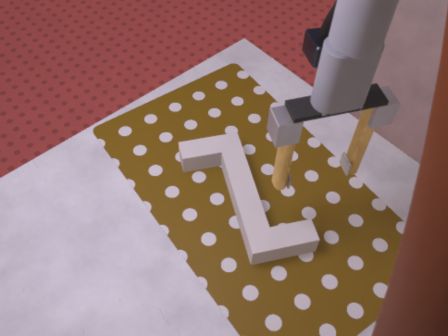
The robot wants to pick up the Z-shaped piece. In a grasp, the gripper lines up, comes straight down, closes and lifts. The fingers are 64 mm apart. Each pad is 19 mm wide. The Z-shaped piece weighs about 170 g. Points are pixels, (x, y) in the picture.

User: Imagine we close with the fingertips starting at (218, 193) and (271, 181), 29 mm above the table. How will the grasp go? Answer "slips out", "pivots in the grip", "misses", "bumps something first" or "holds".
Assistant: misses
